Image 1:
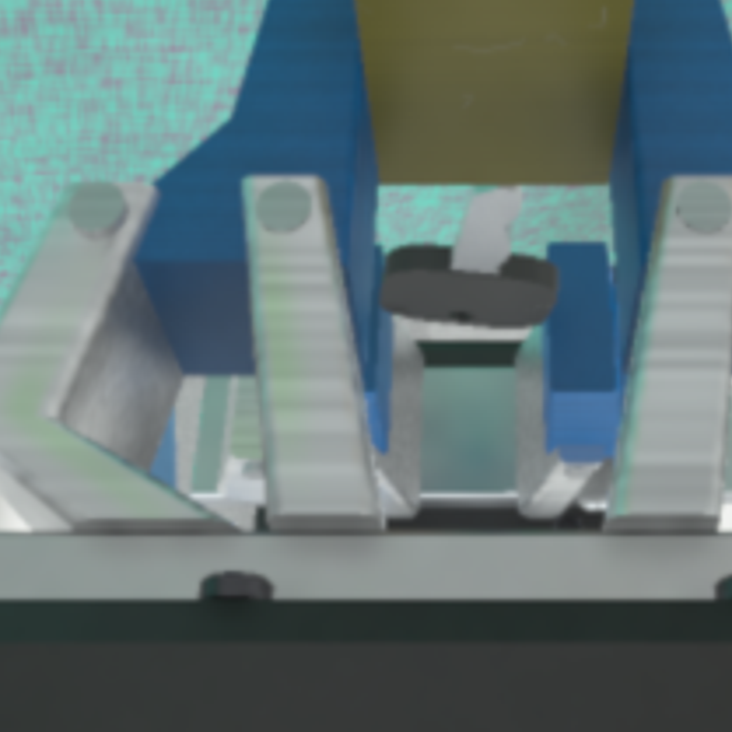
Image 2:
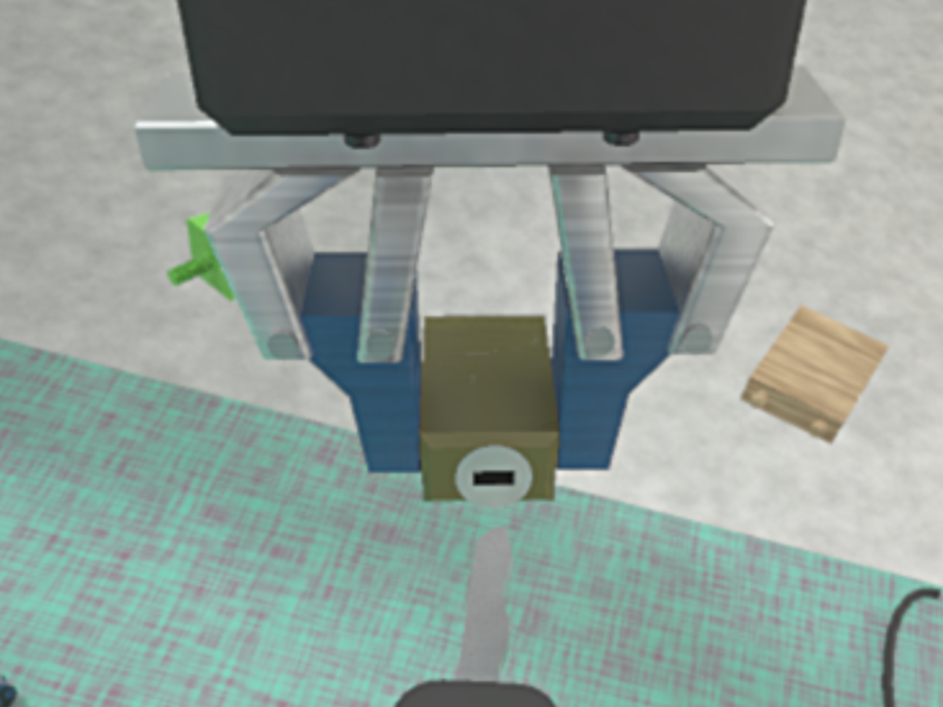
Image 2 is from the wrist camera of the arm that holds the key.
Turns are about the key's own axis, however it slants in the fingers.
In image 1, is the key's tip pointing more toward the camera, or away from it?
toward

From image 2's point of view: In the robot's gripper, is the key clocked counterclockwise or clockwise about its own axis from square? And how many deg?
4° counterclockwise
